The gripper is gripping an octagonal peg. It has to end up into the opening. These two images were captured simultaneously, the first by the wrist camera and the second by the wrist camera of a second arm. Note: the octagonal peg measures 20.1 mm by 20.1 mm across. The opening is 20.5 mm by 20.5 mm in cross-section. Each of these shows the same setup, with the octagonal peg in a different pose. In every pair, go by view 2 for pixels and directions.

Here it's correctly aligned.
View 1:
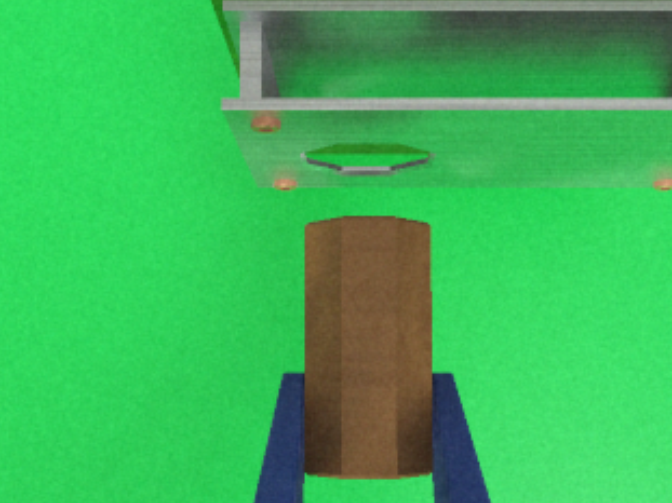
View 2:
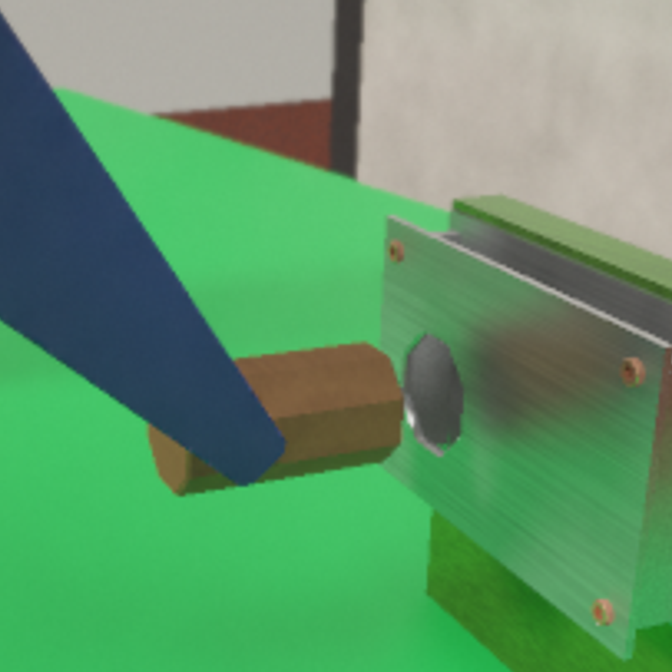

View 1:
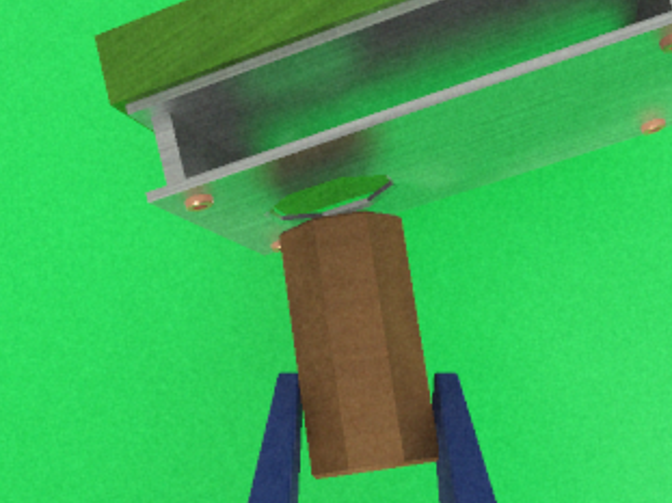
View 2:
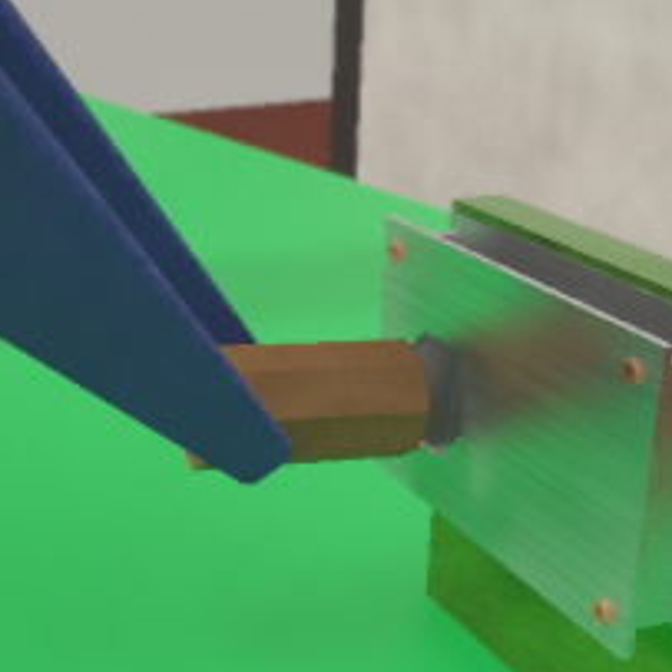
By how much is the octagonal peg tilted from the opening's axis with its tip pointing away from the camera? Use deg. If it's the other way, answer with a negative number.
-4
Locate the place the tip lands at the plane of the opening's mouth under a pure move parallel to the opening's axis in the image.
(431, 394)
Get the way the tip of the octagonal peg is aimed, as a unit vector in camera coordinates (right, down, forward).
[0.95, -0.06, 0.31]
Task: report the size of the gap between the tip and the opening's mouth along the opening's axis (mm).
5 mm

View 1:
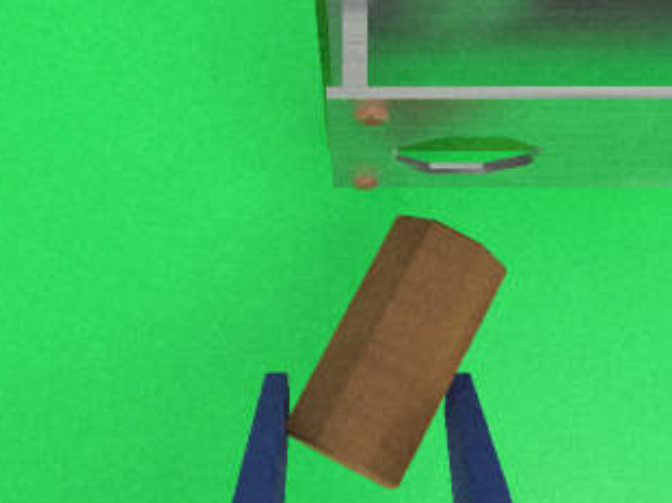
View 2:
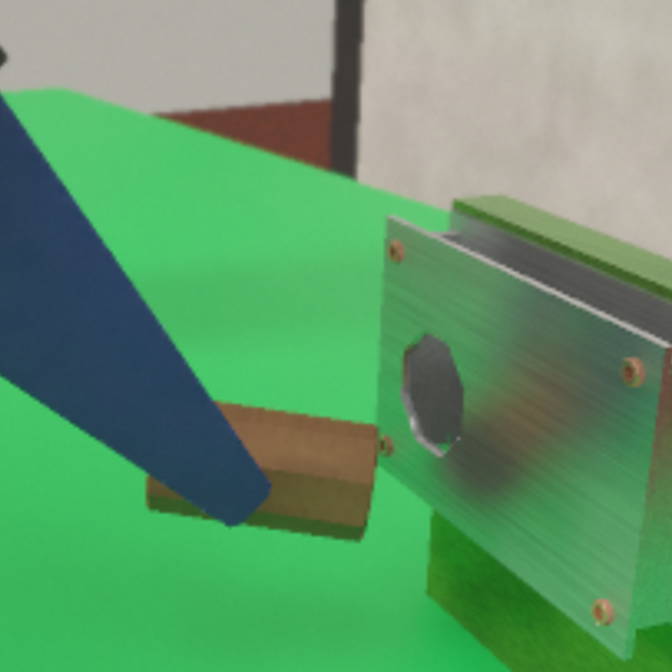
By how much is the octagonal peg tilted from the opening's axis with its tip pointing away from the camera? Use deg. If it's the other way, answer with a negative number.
-23
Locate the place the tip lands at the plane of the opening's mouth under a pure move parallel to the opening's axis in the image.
(424, 474)
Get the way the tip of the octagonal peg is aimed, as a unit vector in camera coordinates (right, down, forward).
[0.99, 0.15, -0.02]
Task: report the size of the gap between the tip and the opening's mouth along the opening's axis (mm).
11 mm

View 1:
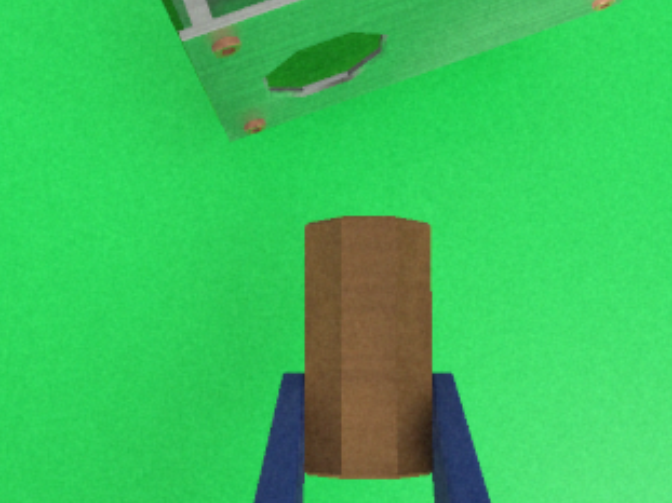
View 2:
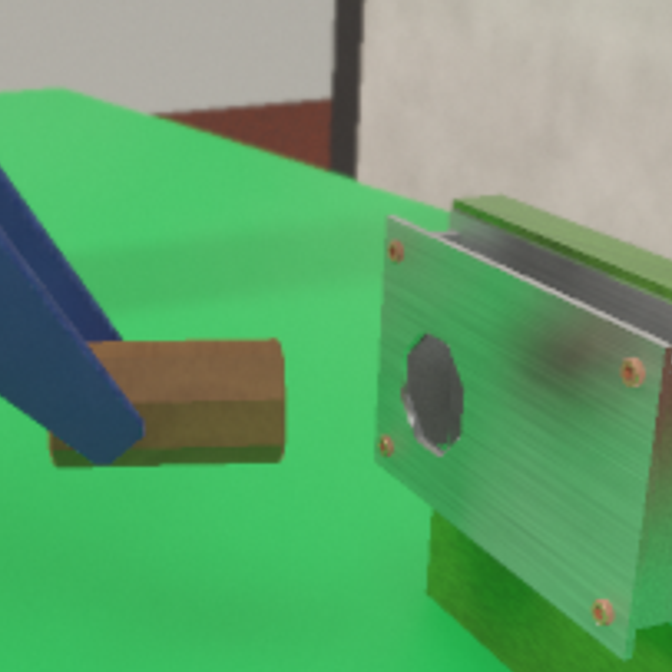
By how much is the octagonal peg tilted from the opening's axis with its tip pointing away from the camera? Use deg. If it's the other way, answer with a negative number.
-19
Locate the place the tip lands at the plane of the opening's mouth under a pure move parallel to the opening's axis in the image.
(423, 380)
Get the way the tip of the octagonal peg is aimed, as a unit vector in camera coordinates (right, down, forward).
[1.00, -0.02, 0.06]
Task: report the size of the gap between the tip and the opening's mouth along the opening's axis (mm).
28 mm
